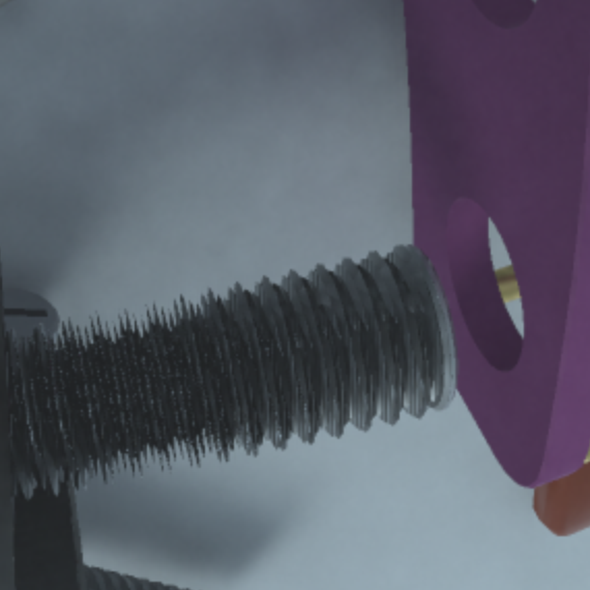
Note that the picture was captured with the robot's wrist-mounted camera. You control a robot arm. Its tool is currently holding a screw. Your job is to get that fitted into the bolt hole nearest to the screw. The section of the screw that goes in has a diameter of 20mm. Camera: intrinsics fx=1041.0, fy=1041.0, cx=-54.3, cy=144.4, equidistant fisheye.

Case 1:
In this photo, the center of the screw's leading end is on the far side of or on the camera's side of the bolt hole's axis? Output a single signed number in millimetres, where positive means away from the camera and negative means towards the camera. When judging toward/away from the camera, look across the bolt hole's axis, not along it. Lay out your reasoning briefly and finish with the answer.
Leading end at [429, 326], bolt hole at [482, 285]
Gap along the axis ≈ 8.7 mm
Pushed straight in, it lands at [496, 304]
Its miss has a component of 8.2 px towards the camera
Scale that way ≈ 2.99 px/mm
Offset = 8.2 / 2.99 = 2.7 mm
Final answer: -2.7
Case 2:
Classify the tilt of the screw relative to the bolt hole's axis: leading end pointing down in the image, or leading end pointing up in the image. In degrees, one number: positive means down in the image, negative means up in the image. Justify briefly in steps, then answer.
Leading end at [429, 326]
30 mm back along its center line: [174, 384]
If it were straight, that would be at [177, 400]
The difference has a component of 15.8 px up in the image
At about 8.96 px/mm, that's 15.8 / 8.96 = 1.8 mm
Its rear end leans asin(1.8 / 30) = 3° that way, so its leading end points down in the image
Final answer: 3
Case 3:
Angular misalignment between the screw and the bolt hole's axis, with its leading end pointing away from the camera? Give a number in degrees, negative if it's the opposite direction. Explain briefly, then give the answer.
If it were straight, the screw would be seen about 73° from end-on
It's seen about 74° from end-on
Its rear end leans 74 - 73 = 1° away from the camera, so its leading end points towards the camera
Final answer: -1
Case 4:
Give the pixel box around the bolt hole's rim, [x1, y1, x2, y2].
[446, 197, 523, 371]
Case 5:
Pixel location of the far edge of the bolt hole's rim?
[455, 294]
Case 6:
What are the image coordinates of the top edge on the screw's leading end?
[412, 249]
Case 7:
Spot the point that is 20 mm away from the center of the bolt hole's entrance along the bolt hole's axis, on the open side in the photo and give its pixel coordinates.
[327, 333]
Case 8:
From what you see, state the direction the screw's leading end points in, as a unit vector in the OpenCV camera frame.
[0.97, -0.20, -0.13]
